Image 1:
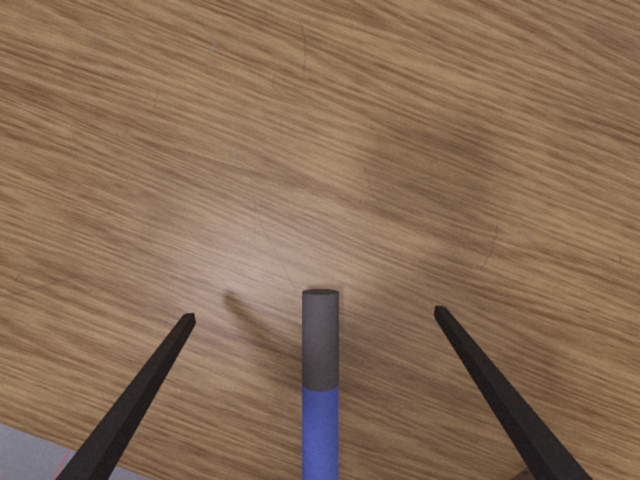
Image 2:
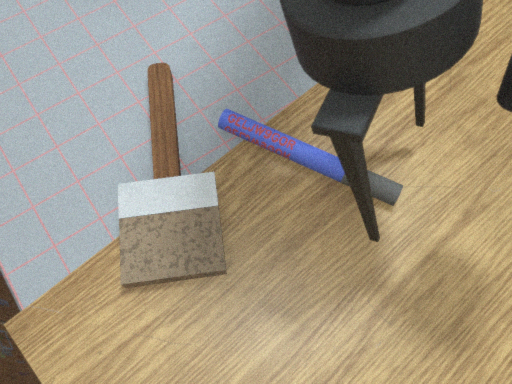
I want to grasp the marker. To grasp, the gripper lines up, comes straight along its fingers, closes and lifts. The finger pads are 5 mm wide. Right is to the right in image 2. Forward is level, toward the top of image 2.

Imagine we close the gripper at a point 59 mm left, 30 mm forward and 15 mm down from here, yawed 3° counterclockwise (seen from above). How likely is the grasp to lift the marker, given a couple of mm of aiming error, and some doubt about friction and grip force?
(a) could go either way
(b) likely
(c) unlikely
a
